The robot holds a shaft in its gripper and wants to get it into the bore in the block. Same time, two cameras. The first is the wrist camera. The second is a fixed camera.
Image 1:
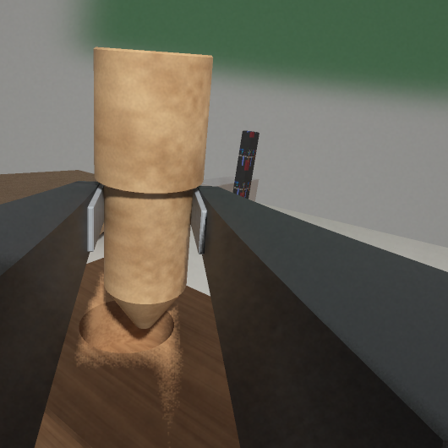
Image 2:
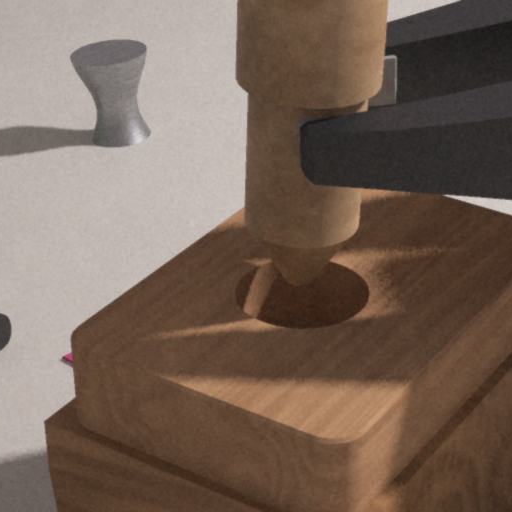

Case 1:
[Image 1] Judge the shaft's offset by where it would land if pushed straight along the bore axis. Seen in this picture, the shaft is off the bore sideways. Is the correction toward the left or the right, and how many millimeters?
Toward the left, 5 mm
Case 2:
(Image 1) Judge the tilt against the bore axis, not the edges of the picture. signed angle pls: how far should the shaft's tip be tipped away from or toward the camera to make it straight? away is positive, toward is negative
-2°
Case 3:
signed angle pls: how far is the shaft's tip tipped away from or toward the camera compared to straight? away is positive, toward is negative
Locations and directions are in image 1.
+2°
